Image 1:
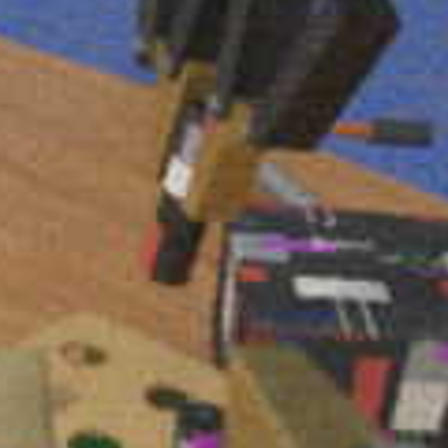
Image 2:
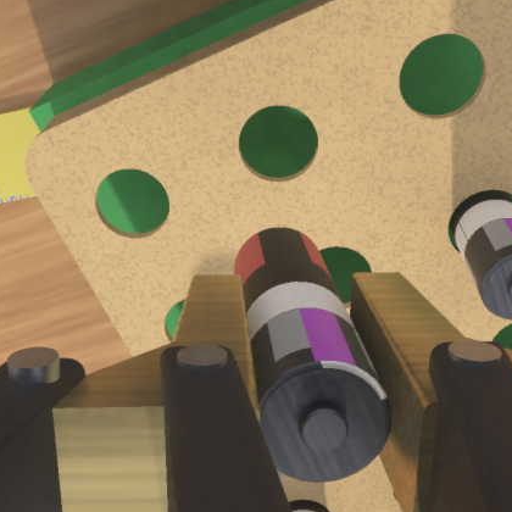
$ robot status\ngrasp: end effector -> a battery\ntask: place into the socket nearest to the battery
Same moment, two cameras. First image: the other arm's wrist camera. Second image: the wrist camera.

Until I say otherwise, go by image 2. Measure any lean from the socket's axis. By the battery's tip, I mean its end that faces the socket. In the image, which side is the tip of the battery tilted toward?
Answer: Left
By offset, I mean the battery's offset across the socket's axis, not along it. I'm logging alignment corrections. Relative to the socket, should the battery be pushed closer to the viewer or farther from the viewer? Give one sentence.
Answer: It should be pushed closer to the viewer.
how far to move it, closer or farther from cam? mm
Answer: closer, 6.2 mm
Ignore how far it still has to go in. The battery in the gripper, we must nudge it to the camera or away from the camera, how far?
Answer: To the camera, 6.2 mm.
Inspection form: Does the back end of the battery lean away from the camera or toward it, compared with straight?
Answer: The back end leans 9.3° toward the camera.
